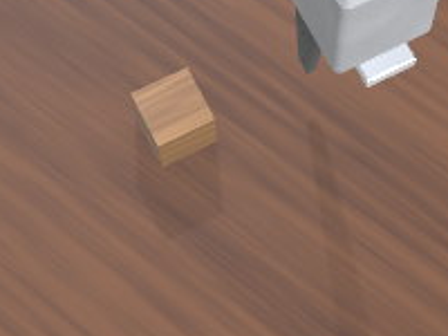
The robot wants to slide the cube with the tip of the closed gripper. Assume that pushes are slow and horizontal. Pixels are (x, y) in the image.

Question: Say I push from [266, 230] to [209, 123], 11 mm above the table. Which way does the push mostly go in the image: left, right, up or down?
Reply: up

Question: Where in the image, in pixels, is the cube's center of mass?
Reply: [174, 117]

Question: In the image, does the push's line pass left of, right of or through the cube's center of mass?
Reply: Right of it

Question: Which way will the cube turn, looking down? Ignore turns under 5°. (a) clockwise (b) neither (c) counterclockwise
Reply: c
